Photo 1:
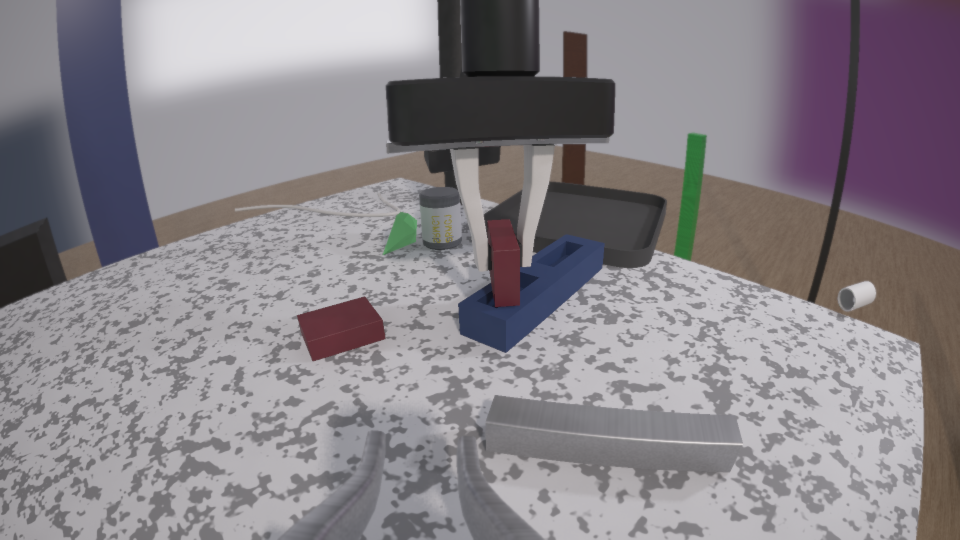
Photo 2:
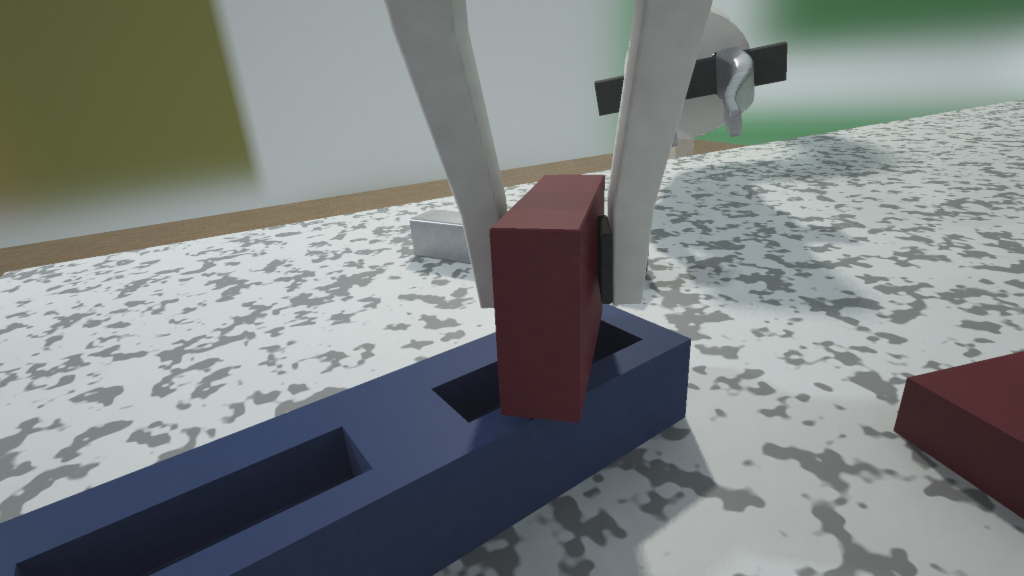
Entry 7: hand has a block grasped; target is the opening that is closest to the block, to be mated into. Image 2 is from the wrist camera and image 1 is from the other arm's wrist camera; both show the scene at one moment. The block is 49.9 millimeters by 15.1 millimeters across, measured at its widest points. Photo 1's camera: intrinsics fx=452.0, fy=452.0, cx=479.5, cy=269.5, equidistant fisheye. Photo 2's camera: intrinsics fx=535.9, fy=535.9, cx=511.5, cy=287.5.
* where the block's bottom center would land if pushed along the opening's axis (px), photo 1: (503, 289)
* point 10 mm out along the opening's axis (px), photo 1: (509, 275)
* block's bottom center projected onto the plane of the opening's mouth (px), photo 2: (560, 363)
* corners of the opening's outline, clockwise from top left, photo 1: (476, 301), (520, 271), (539, 277), (496, 308)
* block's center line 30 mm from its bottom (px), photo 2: (558, 229)
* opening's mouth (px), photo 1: (509, 288)

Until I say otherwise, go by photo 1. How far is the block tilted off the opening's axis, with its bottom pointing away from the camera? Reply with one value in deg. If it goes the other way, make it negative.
1.4
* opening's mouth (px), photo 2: (543, 362)
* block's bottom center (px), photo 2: (560, 355)

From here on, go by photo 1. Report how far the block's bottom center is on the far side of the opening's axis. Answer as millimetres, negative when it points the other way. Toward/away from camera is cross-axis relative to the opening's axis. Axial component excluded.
-0.7

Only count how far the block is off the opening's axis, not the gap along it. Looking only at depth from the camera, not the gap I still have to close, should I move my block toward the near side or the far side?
Toward the far side.
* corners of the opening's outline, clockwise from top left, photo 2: (431, 388), (597, 318), (643, 339), (468, 422)
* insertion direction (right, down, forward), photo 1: [0.03, 0.90, 0.43]
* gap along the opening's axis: 1.9 mm
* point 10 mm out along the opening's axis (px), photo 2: (541, 324)
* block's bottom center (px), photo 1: (503, 286)
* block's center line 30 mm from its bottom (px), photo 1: (502, 244)

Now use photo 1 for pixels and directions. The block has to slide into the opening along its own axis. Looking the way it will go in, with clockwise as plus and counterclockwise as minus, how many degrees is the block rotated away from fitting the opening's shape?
-40.5°

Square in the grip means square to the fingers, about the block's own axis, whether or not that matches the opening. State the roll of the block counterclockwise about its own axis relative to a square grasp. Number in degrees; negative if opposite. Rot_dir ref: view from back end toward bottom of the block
-8.5

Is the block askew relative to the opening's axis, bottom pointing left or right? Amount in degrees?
right, 0.7 deg

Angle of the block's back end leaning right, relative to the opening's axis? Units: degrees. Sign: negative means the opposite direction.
-0.7
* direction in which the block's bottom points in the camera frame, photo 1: [0.04, 0.89, 0.45]

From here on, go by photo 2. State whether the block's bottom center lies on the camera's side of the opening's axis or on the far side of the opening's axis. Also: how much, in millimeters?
camera's side, 0.5 mm
